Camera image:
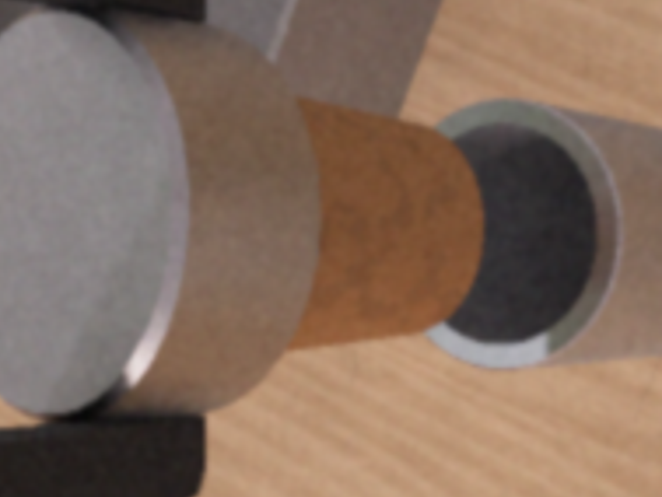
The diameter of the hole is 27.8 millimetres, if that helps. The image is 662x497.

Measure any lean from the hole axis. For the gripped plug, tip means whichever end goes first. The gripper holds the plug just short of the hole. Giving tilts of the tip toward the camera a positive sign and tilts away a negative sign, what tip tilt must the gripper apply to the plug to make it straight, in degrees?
-11°
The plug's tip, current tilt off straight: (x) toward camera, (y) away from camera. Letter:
x
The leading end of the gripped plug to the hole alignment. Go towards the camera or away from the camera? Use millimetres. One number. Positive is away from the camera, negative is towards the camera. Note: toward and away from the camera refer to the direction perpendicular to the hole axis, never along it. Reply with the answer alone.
0
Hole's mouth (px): (499, 234)
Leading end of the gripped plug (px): (404, 229)
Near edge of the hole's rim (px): (597, 239)
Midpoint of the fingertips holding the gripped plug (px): (186, 219)
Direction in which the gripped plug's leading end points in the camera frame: [0.56, 0.00, 0.83]
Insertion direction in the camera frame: [0.39, 0.00, 0.92]
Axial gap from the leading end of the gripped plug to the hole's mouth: 20 mm
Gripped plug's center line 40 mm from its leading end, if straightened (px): (146, 215)
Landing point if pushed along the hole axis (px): (499, 234)
